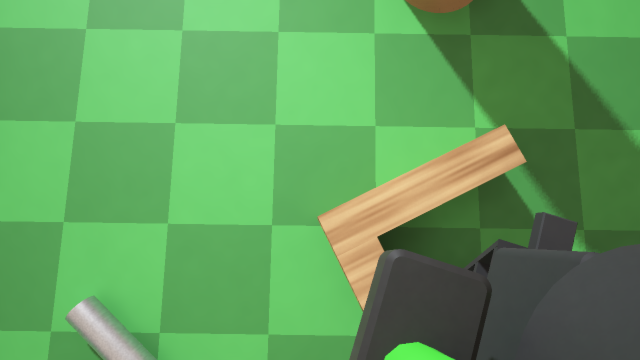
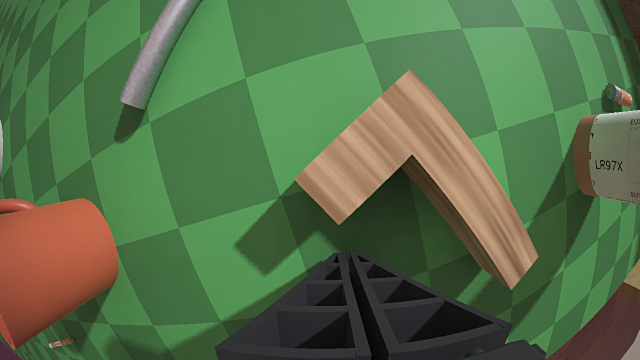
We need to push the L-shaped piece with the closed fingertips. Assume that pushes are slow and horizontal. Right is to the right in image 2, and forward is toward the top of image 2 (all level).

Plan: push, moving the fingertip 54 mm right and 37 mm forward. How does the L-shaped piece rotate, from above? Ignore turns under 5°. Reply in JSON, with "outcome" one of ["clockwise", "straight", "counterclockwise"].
{"outcome": "counterclockwise"}

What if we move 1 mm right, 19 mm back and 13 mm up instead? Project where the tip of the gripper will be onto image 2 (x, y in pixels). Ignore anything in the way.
(348, 319)

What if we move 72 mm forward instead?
(347, 107)

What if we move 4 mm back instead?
(345, 276)
